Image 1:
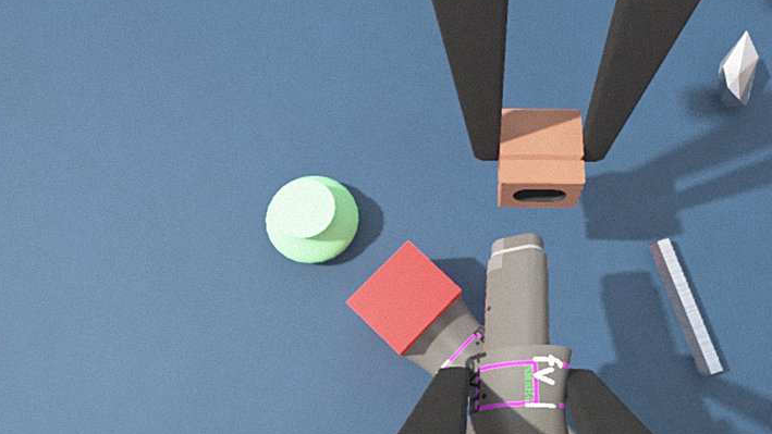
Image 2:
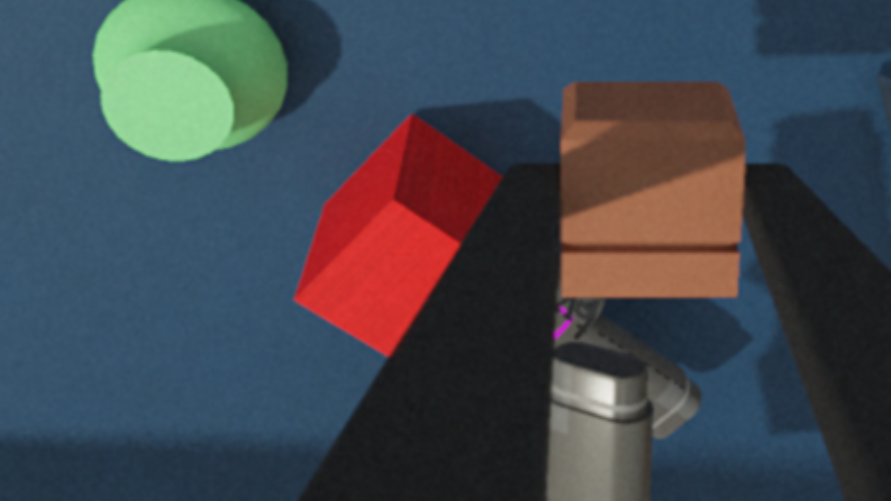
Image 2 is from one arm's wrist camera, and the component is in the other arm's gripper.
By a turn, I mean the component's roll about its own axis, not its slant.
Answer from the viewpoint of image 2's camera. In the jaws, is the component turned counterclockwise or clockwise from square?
Clockwise
